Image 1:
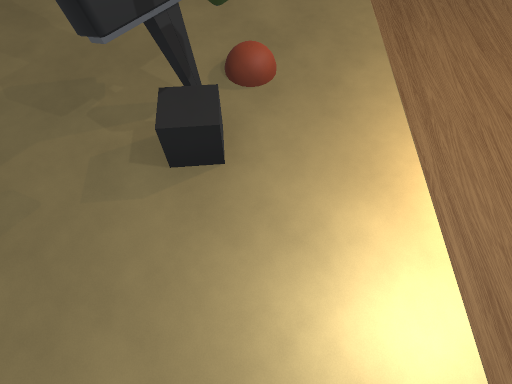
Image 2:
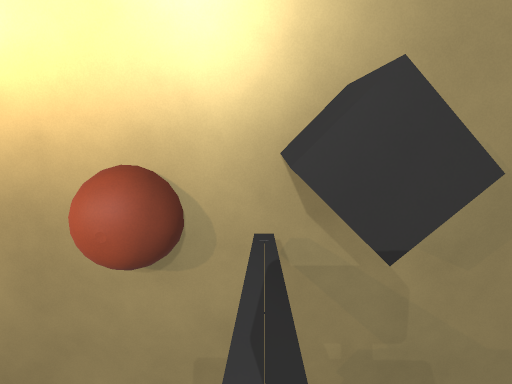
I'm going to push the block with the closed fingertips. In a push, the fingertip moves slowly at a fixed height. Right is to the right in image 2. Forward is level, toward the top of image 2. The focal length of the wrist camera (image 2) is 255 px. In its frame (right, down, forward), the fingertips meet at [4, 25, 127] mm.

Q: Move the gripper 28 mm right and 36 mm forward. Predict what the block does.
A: It slides, and turns clockwise by about 10° (seen from above).
